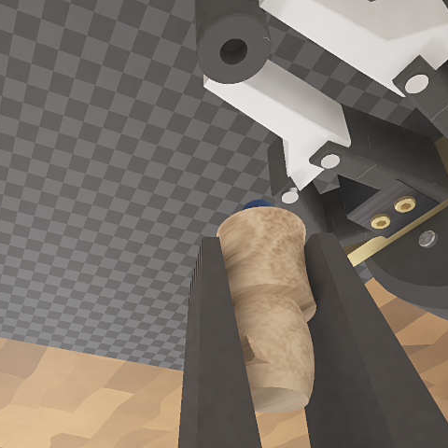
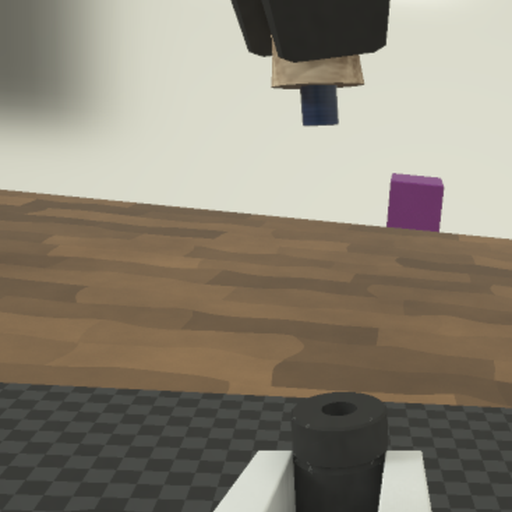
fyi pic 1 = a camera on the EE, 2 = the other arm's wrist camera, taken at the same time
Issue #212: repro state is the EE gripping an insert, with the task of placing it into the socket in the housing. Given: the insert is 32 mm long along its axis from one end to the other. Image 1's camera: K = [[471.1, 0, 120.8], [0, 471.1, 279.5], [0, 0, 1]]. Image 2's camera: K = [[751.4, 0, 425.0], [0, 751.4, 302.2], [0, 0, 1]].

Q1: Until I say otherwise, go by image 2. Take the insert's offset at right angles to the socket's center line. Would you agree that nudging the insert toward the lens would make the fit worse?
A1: Yes
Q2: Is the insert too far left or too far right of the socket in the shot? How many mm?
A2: Left, 1.2 mm
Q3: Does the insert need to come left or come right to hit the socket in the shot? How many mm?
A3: Right, 1.2 mm
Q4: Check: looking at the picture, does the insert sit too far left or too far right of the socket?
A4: Too far left
